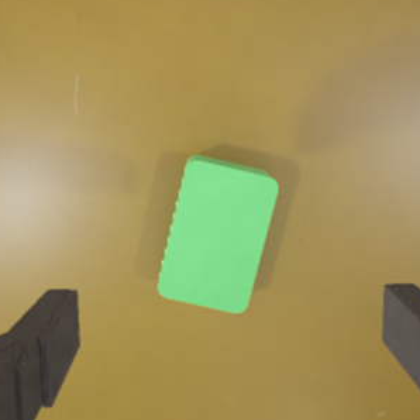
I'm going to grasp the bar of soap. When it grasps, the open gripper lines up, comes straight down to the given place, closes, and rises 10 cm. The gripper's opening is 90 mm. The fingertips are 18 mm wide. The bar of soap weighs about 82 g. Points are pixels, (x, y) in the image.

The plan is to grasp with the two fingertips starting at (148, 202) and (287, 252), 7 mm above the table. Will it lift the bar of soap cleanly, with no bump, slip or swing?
Yes.
